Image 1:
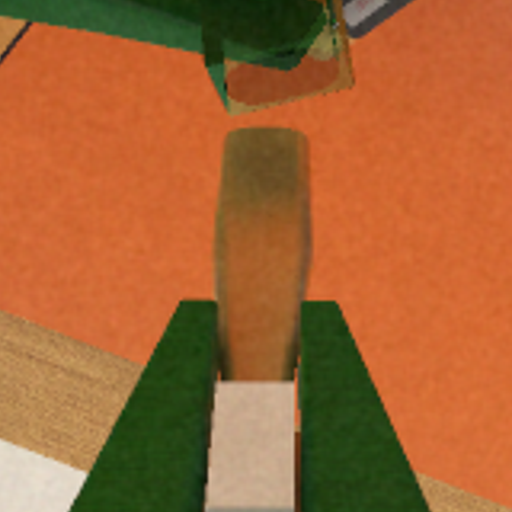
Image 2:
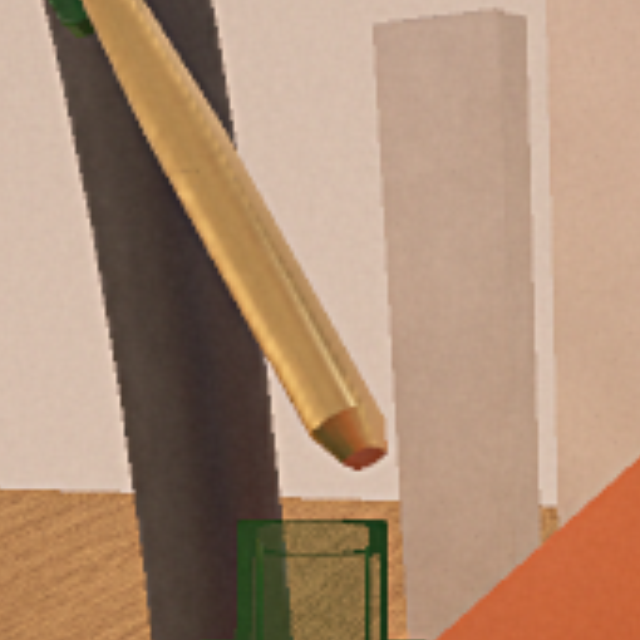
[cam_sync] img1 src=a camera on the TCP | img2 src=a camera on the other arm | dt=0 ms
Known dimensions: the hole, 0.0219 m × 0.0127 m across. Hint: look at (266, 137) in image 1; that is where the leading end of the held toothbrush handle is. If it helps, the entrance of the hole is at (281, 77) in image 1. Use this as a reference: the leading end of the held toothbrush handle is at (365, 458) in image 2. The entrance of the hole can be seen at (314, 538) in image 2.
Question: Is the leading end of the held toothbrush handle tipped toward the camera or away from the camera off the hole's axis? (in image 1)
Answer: away
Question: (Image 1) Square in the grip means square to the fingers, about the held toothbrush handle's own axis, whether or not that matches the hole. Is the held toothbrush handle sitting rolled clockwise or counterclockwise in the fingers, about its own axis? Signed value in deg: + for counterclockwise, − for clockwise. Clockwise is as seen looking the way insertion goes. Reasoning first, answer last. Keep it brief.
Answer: Across its leading end, its midline runs from (240, 136) to (292, 137)
Square in the fingers, that would run from (240, 136) to (292, 137)
So it's rolled about 0°
=> 0
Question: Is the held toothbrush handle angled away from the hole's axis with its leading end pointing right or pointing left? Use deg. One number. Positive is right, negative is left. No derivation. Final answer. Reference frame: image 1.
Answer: +3
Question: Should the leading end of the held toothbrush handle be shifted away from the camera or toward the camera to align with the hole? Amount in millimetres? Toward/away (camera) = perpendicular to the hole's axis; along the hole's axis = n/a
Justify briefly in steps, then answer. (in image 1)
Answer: Image 1: leading end at (266, 137), hole at (281, 77)
Image 2: leading end at (365, 458), hole at (314, 538)
Let g be the gap along the axis, d the offset away from image 1's camera, and s the offset to the right in image 1
s ≈ -4.1 mm
In image 1 it looks 10.5 mm out along the axis: 0.76 g + 0.65 d + 0.01 s = 10.5
In image 2 it looks 5.7 mm across the axis (right is positive): 0.98 d + 0.2 s = 5.7
Solving: g = 8.2 mm, d = 6.7 mm
=> toward, 6.7 mm
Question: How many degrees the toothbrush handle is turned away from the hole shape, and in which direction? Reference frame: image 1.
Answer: 17° clockwise
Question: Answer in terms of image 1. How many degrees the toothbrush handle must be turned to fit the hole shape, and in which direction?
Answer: 17° counterclockwise
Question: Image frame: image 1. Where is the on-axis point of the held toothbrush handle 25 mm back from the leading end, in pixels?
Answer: (264, 199)
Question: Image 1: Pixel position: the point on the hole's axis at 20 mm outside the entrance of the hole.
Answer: (292, 164)
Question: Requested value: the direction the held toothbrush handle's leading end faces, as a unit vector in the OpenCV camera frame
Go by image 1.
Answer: [0.00, -0.54, 0.84]
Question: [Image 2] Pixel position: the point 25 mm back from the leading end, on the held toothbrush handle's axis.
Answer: (262, 271)
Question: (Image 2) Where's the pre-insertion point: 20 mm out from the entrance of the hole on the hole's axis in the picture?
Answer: (314, 369)
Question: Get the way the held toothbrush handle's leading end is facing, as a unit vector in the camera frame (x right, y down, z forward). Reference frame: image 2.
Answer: [0.47, 0.87, -0.14]
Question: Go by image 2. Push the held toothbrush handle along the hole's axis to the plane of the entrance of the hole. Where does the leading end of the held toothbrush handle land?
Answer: (365, 530)
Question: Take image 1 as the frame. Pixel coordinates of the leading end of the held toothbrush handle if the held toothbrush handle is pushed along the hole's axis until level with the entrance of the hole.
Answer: (262, 102)
